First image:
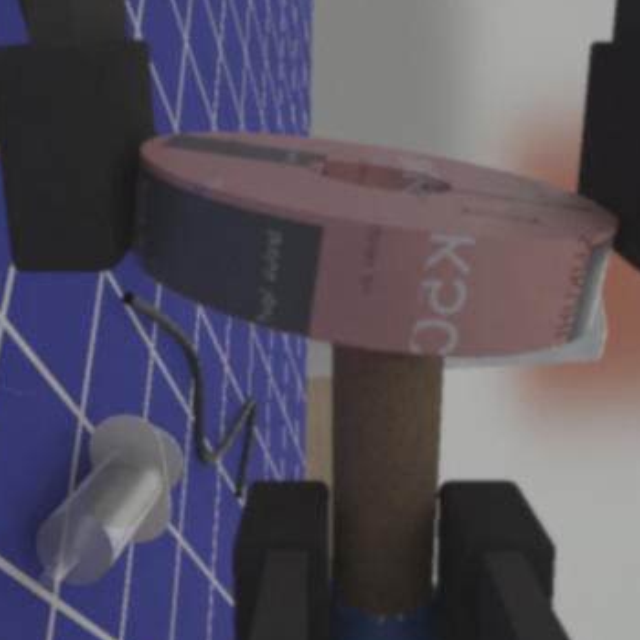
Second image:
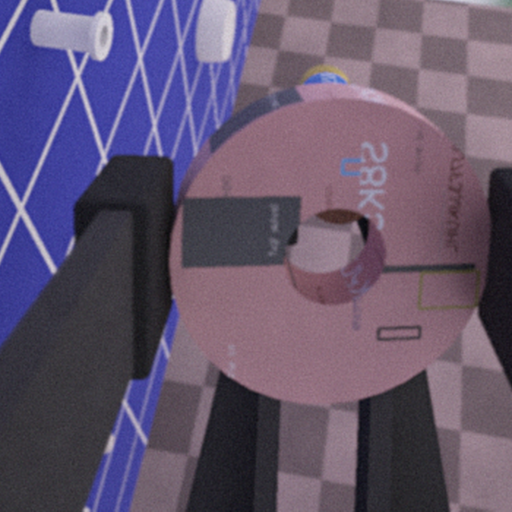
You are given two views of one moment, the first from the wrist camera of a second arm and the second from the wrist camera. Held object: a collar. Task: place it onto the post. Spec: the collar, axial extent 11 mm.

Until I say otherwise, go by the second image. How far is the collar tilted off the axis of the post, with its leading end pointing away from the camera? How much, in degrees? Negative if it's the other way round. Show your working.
If it were straight, the collar would be seen about 23° from end-on
It's seen about 25° from end-on
Its rear end leans 25 - 23 = 2° away from the camera, so its leading end points toward the camera
=> -2
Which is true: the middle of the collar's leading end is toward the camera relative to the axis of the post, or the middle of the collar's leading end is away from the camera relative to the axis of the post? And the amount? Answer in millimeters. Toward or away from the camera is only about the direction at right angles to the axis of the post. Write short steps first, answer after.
The second image: leading end at (323, 229), post at (340, 189)
The first image: leading end at (363, 274), post at (388, 340)
Let g be the gap along the axis, d the offset away from the second image's camera, and s the offset to the right in the second image
s ≈ -3.8 mm
In the second image it looks 6.0 mm out along the axis: 0.34 g + 0.94 d + 0.04 s = 6.0
In the first image it looks 7.2 mm out along the axis: 0.95 g - 0.32 d + 0.07 s = 7.2
Solving: g = 9.0 mm, d = 3.3 mm
=> Away, 3.3 mm
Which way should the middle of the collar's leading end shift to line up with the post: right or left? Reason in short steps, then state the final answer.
Leading end at (323, 229), post at (340, 189)
Gap along the axis ≈ 9.0 mm
Pushed straight on, it lands at (321, 209)
Its miss has a component of 21.1 px left
Scale that way ≈ 5.62 px/mm
Offset = 21.1 / 5.62 = 3.8 mm
=> Right
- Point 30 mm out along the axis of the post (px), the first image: (395, 74)
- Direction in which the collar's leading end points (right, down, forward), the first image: [-0.14, 0.93, 0.35]
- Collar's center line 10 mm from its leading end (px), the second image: (334, 254)
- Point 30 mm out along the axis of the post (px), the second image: (352, 263)
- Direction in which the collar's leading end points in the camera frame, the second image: [-0.13, -0.20, 0.97]
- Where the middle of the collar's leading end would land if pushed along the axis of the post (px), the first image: (362, 351)
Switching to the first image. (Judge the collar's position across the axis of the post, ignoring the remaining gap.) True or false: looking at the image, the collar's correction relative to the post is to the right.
True
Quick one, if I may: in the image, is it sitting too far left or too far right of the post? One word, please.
left
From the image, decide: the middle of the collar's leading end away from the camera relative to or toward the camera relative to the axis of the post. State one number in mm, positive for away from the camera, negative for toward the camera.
-4.0
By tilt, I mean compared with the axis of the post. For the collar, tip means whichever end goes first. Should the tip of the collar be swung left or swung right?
It should be swung right.
